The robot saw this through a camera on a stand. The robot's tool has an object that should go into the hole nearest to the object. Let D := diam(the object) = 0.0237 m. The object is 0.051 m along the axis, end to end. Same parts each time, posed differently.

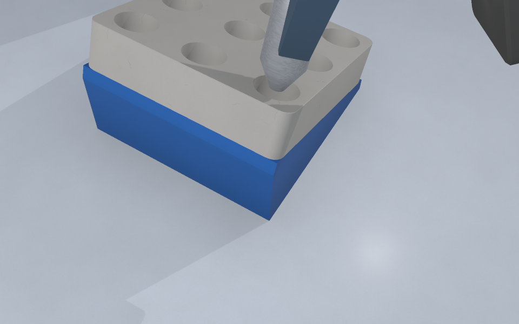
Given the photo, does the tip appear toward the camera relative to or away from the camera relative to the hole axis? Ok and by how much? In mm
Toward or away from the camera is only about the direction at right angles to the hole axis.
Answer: 0.0 mm

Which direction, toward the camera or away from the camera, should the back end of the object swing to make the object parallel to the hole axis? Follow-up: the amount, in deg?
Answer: 0 degrees

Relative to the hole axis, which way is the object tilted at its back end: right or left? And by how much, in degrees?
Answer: 0 degrees

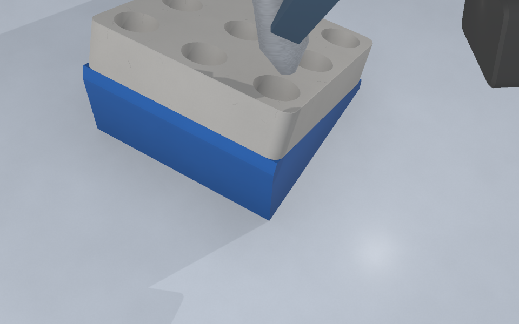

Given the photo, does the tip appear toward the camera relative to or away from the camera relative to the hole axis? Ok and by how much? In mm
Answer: toward, 2.1 mm

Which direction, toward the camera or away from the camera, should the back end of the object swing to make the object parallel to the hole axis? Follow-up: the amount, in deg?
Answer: toward, 3 degrees

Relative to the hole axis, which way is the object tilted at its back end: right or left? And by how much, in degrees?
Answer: left, 21 degrees

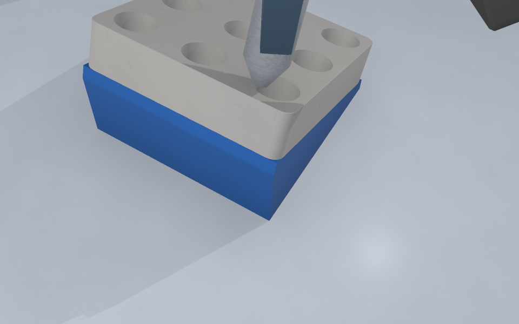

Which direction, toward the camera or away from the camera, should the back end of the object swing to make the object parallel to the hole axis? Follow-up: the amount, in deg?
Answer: 0 degrees

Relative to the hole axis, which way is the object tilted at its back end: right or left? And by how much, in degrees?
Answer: 0 degrees

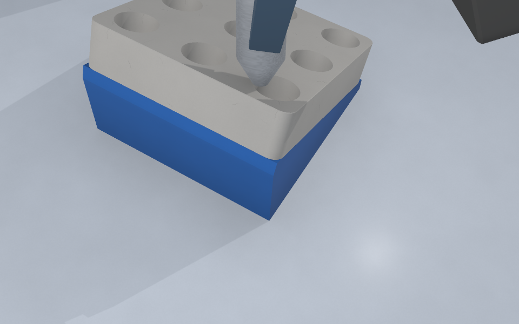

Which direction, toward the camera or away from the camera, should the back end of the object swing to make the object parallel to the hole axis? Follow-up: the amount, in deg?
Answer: away, 2 degrees

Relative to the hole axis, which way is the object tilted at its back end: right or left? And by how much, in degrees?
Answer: left, 12 degrees

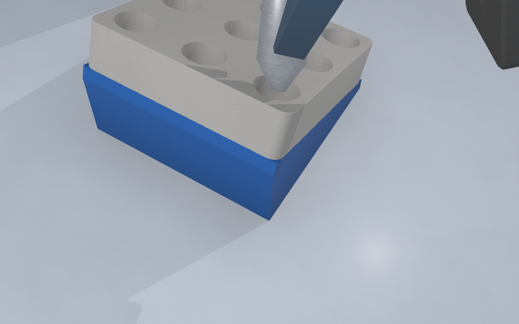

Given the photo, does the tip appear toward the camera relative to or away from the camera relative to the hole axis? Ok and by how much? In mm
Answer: toward, 7.6 mm

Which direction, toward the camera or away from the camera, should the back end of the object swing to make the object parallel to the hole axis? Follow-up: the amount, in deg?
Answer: toward, 10 degrees

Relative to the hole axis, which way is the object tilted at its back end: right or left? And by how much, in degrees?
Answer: left, 9 degrees

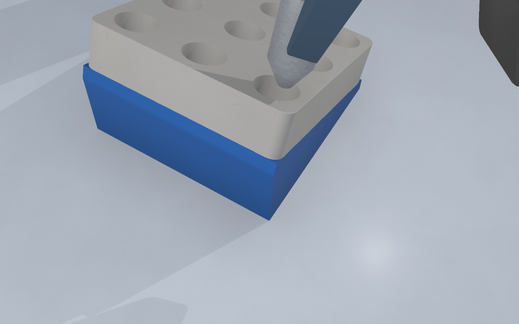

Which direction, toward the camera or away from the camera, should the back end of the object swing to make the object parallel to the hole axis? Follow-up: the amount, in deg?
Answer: away, 6 degrees

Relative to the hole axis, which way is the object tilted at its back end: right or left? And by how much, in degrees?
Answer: 0 degrees

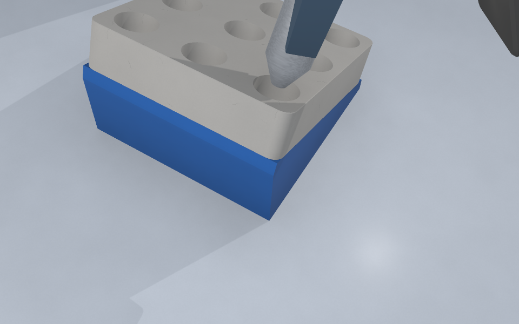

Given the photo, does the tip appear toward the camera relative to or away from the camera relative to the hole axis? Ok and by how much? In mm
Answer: away, 2.1 mm

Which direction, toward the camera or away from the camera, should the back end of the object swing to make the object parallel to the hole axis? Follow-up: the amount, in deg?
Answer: toward, 3 degrees

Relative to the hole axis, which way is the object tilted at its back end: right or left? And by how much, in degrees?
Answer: right, 6 degrees
